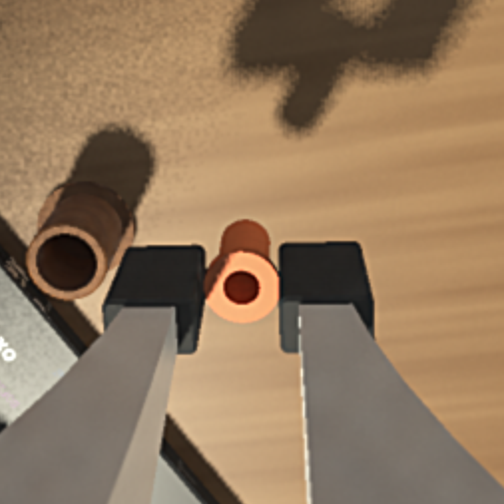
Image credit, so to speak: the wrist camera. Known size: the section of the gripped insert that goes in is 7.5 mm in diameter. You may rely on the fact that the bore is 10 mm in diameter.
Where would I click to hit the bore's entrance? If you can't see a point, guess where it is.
[66, 262]

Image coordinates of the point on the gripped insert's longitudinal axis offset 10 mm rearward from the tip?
[243, 269]

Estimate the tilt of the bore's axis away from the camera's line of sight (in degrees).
26.0

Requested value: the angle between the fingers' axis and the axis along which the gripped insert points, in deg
0.0

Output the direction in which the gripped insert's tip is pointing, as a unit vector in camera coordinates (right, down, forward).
[0.07, -0.25, 0.97]

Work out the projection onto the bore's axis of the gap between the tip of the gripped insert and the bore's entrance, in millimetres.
4.0

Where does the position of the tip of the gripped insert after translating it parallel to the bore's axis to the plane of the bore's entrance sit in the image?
[246, 233]

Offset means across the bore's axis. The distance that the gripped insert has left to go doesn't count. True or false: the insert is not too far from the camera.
True

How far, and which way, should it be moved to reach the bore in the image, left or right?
25.2 mm left

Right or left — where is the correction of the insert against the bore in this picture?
Left

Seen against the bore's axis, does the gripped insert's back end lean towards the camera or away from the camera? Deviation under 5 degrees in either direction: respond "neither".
neither
